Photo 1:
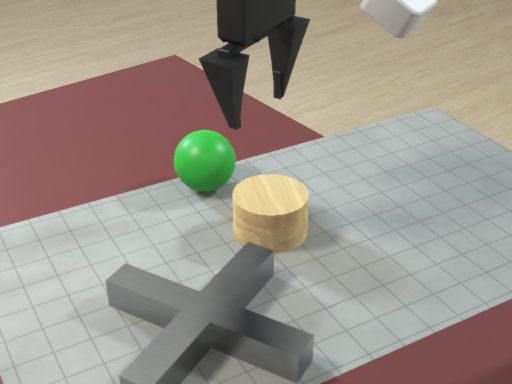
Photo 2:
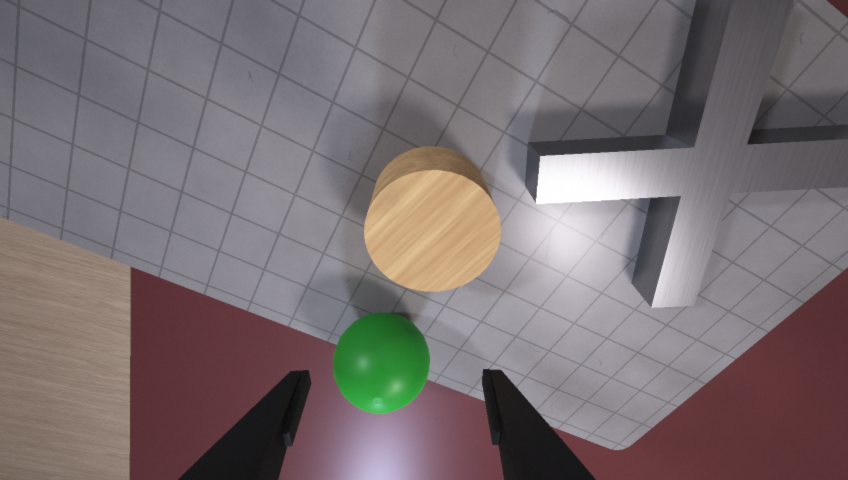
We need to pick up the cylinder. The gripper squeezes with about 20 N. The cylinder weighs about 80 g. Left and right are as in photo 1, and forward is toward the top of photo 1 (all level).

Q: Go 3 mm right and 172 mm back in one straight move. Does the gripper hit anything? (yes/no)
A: no
